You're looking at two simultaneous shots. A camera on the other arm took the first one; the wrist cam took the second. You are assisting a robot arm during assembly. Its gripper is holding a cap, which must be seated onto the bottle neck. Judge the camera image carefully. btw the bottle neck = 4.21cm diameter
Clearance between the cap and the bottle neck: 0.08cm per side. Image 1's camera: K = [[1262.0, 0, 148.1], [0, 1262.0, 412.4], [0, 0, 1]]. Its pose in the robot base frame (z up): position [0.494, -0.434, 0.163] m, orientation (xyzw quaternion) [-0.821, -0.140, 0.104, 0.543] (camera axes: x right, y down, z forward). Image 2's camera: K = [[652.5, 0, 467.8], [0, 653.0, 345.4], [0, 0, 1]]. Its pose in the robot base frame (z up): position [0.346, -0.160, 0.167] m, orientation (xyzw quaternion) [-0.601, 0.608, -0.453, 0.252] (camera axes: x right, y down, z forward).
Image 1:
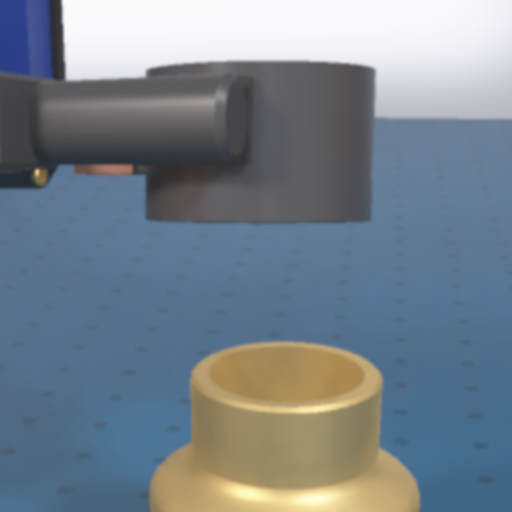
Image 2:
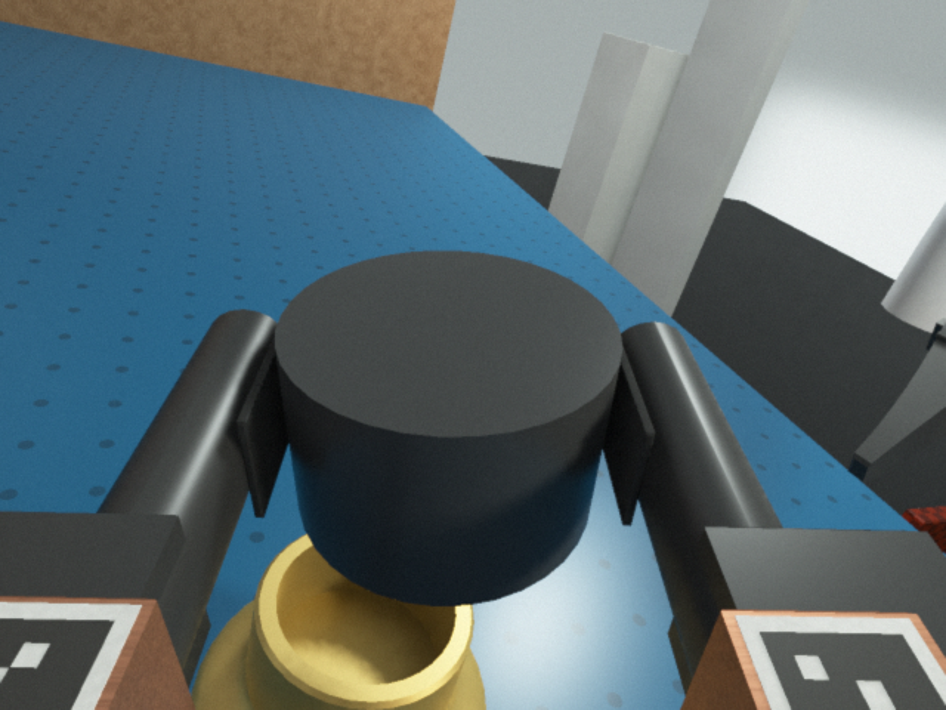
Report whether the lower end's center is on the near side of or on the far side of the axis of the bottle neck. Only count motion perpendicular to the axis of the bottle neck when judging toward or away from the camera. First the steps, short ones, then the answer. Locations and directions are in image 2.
Image 2: lower end at (445,480), bottle neck at (369,600)
Image 1: lower end at (257,219), bottle neck at (286,372)
Let g be the gap along the axis, d the offset away from image 2's camera, and s the offset to the right in image 2
s ≈ 7.5 mm
In image 2 it looks 20.0 mm out along the axis: 0.64 g + 0.77 d - 0.03 s = 20.0
In image 1 it looks 31.5 mm out along the axis: 0.93 g - 0.17 d - 0.31 s = 31.5
Solving: g = 35.7 mm, d = -3.4 mm
So: Near side

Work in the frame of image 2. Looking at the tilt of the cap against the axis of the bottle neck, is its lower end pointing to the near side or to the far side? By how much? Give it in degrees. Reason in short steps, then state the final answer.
If it were straight, the cap would be seen about 51° from end-on
It's seen about 45° from end-on
Its tail end leans 51 - 45 = 6° to the near side, so its lower end points to the far side
So: Far side, 6°

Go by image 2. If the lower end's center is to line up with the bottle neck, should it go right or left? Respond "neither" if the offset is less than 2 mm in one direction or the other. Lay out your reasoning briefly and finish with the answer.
Lower end at (445,480), bottle neck at (369,600)
Gap along the axis ≈ 35.6 mm
Pushed straight on, it lands at (403,625)
Its miss has a component of 39.8 px right
Scale that way ≈ 5.28 px/mm
Offset = 39.8 / 5.28 = 7.5 mm
So: Left

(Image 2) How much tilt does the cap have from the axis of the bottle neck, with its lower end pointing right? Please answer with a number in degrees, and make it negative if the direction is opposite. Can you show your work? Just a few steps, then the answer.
Lower end at (445,480)
20 mm back along its center line: (448,381)
If it were straight, that would be at (475,378)
The difference has a component of 25.6 px left
At about 6.82 px/mm, that's 25.6 / 6.82 = 3.8 mm
Its tail end leans asin(3.8 / 20) = 11° that way, so its lower end points right
So: 11

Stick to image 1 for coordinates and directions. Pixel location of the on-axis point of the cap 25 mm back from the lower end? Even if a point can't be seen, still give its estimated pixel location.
(259,95)

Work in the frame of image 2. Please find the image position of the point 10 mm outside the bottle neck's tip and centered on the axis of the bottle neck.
(378,563)

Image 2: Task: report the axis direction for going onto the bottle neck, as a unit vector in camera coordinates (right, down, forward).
[-0.24, 0.85, 0.46]

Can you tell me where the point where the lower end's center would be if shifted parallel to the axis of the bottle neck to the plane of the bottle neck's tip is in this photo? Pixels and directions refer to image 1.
(255,380)

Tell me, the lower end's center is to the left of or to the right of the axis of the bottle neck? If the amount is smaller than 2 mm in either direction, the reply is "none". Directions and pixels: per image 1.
Left

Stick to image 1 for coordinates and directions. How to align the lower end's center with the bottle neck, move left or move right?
Right
